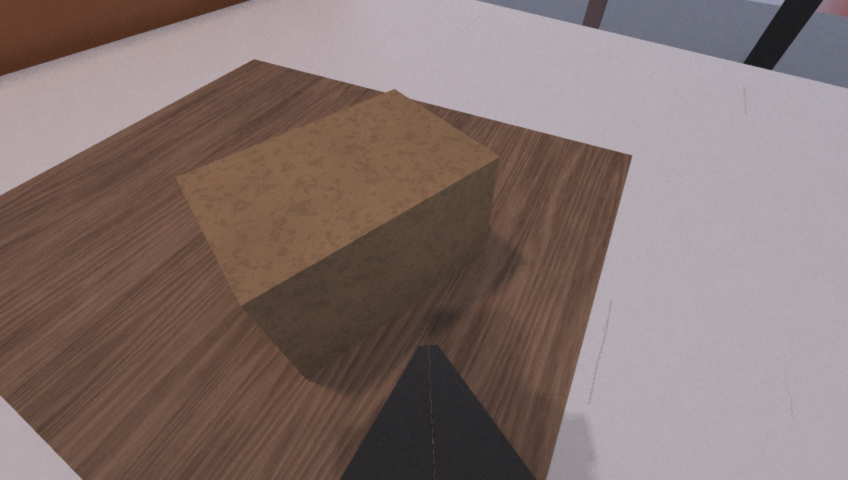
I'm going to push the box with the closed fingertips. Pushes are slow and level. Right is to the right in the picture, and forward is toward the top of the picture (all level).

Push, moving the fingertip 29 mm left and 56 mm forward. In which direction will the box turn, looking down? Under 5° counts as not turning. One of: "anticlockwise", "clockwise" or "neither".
neither
